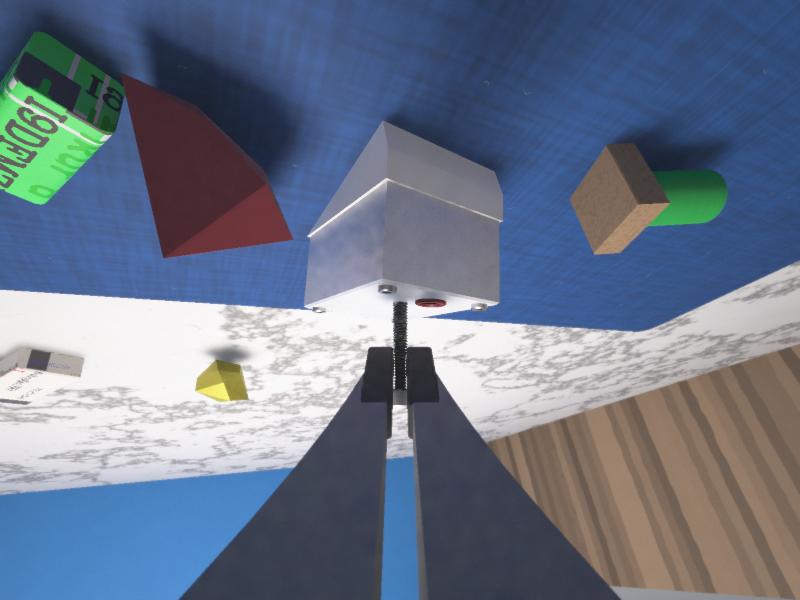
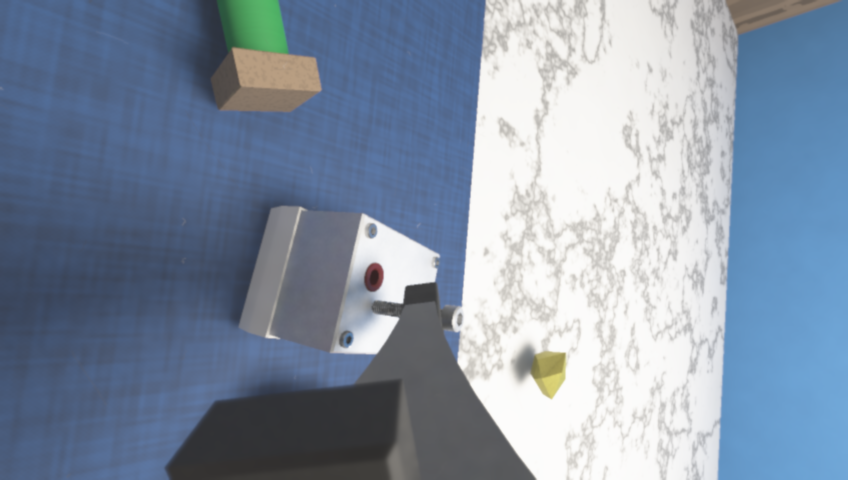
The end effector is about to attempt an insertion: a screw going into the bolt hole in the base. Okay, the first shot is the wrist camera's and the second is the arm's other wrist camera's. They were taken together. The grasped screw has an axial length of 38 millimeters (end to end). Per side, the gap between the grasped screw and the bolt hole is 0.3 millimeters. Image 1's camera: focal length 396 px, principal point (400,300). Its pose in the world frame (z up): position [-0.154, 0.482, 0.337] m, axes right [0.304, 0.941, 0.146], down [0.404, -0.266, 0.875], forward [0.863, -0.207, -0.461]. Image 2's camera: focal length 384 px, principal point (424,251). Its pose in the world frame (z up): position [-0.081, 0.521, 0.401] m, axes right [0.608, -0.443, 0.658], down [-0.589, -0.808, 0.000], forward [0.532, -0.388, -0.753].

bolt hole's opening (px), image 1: (430,304)
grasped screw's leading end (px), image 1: (400,302)
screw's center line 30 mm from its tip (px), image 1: (400,382)
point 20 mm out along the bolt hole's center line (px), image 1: (428,356)
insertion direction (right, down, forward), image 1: [0.04, -0.98, 0.20]
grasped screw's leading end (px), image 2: (375,306)
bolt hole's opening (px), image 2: (375,277)
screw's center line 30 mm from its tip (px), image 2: (439,316)
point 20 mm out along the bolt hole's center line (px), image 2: (417,283)
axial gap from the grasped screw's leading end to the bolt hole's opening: 0.3 mm
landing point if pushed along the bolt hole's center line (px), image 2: (375,306)
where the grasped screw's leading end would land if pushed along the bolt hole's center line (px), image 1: (400,301)
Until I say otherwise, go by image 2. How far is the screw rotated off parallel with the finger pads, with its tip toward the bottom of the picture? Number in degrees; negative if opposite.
0.0
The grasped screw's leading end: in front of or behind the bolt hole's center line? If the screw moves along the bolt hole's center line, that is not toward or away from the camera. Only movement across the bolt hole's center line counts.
behind
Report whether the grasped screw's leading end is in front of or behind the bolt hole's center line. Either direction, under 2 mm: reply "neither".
behind
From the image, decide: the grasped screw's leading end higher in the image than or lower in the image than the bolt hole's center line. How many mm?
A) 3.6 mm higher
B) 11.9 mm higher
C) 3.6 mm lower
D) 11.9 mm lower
D
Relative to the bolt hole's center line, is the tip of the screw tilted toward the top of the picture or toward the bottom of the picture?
down
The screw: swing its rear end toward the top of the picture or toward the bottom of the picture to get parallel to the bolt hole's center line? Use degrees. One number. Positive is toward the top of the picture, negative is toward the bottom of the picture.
-2.2
